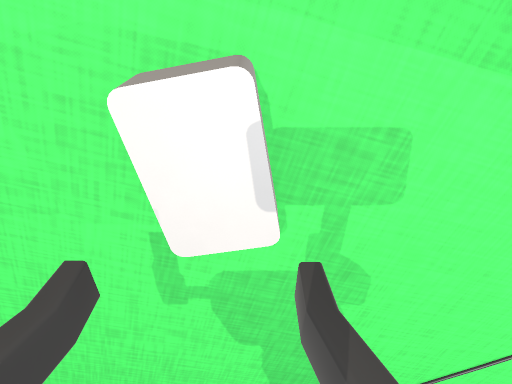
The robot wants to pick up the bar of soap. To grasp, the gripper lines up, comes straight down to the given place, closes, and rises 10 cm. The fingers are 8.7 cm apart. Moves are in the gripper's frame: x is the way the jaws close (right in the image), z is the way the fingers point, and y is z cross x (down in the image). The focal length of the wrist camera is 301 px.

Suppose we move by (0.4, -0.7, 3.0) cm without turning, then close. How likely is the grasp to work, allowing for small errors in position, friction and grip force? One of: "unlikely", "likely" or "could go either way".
could go either way

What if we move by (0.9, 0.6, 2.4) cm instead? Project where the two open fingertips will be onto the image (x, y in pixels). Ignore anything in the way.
(135, 251) and (306, 252)

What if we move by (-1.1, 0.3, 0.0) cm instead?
(70, 284) and (271, 285)

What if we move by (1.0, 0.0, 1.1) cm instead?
(125, 262) and (314, 263)

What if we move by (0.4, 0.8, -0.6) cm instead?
(102, 304) and (306, 305)

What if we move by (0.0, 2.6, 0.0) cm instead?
(108, 316) and (291, 317)

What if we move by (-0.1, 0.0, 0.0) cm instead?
(91, 279) and (294, 280)

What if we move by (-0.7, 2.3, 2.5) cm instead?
(114, 272) and (275, 273)

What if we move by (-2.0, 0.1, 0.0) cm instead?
(46, 280) and (249, 281)
